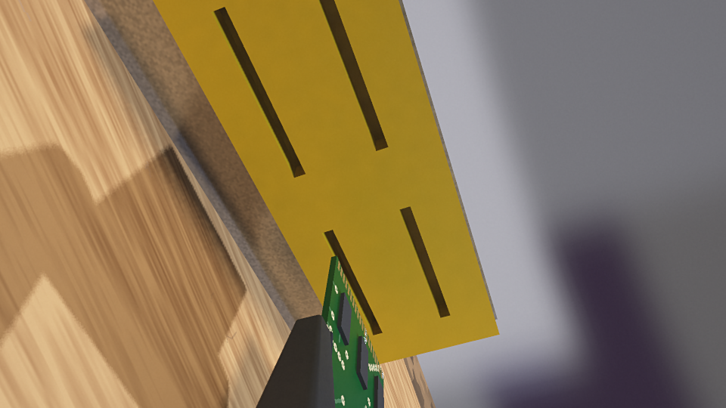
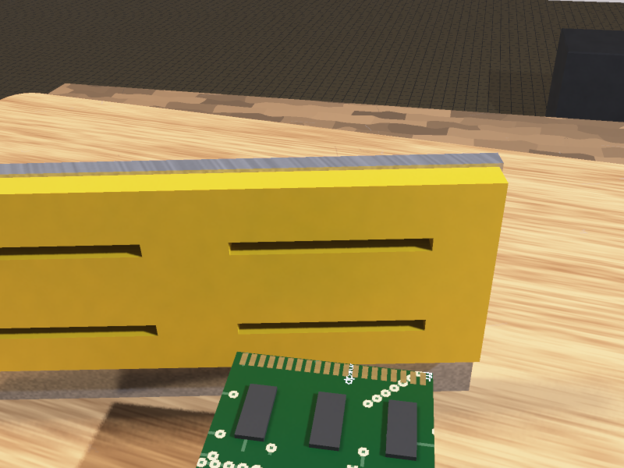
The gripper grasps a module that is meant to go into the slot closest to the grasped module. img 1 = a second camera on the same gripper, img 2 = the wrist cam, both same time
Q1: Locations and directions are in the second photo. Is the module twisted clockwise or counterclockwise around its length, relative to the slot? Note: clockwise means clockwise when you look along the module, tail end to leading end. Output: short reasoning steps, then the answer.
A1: Across its leading end, its midline runs from (238, 353) to (431, 375)
Matched to the slot, that would run from (238, 356) to (431, 372)
So it's rolled about 2° clockwise
=> clockwise

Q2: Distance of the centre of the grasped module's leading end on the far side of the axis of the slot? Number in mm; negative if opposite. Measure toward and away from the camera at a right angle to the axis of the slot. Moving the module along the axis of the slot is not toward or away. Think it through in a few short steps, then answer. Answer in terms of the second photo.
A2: The second photo: leading end at (333, 364), slot at (331, 327)
The first photo: leading end at (358, 318), slot at (354, 286)
Let g be the gap along the axis, d the offset away from the second photo's camera, and s the offset to the right in the second photo
s ≈ 0.0 mm
In the second photo it looks 7.9 mm out along the axis: 0.65 g + 0.76 d = 7.9
In the first photo it looks 1.3 mm across the axis (right is positive): -0.93 d + 0.37 s = 1.3
Solving: g = 13.8 mm, d = -1.4 mm
=> -1.4

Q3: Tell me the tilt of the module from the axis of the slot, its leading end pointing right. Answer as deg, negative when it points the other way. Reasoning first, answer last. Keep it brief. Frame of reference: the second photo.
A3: Leading end at (333, 364)
20 mm back along its center line: (320, 438)
If it were straight, that would be at (336, 439)
The difference has a component of 15.7 px left
At about 5.31 px/mm, that's 15.7 / 5.31 = 3.0 mm
Its tail end leans asin(3.0 / 20) = 9° that way, so its leading end points right
=> 9

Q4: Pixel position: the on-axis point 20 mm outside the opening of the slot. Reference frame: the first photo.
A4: (354, 337)

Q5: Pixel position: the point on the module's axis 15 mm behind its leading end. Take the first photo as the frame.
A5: (356, 355)

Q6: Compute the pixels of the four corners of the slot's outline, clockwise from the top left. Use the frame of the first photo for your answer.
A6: (321, 233), (332, 229), (382, 332), (373, 335)

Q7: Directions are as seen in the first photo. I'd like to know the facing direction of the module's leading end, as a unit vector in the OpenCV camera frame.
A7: [0.03, -0.42, 0.91]

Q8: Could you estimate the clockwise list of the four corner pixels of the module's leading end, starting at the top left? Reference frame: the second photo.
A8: (238, 351), (431, 372), (431, 377), (238, 356)

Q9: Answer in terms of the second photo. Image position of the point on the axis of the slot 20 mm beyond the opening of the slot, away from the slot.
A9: (334, 390)

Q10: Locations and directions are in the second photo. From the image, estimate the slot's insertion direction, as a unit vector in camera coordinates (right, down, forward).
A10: [0.00, -0.54, 0.84]

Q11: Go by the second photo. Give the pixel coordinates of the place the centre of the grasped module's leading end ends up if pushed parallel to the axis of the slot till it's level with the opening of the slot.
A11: (331, 322)

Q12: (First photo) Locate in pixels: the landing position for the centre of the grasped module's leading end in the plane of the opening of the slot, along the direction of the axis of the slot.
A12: (358, 285)
